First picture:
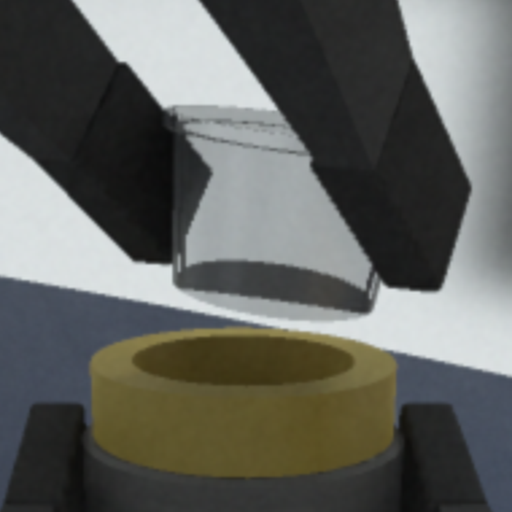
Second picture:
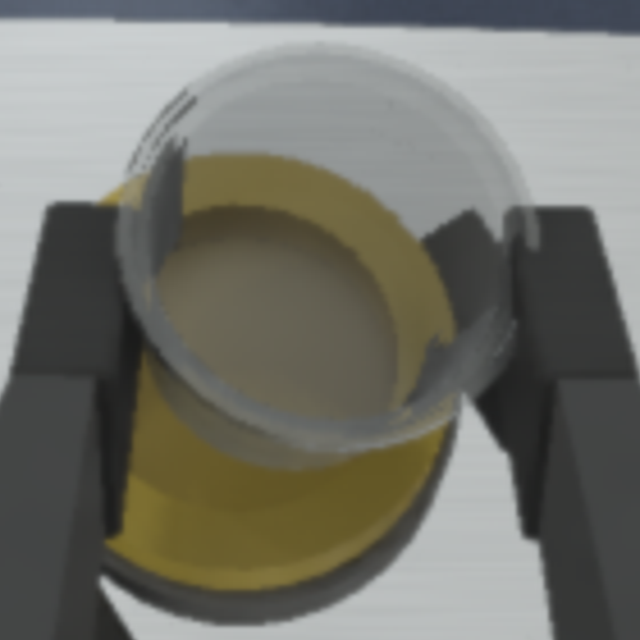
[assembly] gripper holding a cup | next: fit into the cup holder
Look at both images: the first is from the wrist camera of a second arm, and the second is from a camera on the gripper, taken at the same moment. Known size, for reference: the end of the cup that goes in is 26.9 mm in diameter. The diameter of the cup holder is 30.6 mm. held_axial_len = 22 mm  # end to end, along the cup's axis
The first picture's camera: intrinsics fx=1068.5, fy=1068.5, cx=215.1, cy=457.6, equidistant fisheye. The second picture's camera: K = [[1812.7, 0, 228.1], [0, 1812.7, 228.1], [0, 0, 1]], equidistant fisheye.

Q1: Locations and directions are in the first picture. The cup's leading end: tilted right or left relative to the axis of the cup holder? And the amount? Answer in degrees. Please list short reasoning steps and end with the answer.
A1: Leading end at (273, 291)
20 mm back along its center line: (293, 141)
If it were straight, that would be at (275, 139)
The difference has a component of 18.4 px right
At about 7.8 px/mm, that's 18.4 / 7.8 = 2.4 mm
Its back end leans asin(2.4 / 20) = 7° that way, so its leading end points left
=> Left, 7°
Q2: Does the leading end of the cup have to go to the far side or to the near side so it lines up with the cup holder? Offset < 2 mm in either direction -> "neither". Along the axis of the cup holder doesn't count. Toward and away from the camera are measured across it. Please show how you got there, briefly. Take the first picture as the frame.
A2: The first picture: leading end at (273, 291), cup holder at (243, 358)
The second picture: leading end at (289, 323), cup holder at (237, 353)
Let g be the gap along the axis, d the offset away from the first picture's camera, and s the offset to the right in the first picture
s ≈ 4.0 mm
In the first picture it looks 8.9 mm out along the axis: 0.97 g + 0.23 d = 8.9
In the second picture it looks 2.4 mm out along the axis: 0.3 g + 0.84 d + 0.44 s = 2.4
Solving: g = 9.8 mm, d = -2.7 mm
=> Far side
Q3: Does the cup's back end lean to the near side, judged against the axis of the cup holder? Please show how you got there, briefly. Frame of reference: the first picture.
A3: If it were straight, the cup would be seen about 81° from end-on
It's seen about 76° from end-on
Its back end leans 81 - 76 = 5° to the near side, so its leading end points to the far side
=> Yes
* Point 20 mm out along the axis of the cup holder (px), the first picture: (244, 211)
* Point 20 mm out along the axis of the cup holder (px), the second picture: (233, 281)
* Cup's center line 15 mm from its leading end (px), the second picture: (317, 267)
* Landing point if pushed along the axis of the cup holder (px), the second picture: (288, 356)
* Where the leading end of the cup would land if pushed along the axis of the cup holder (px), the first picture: (272, 362)
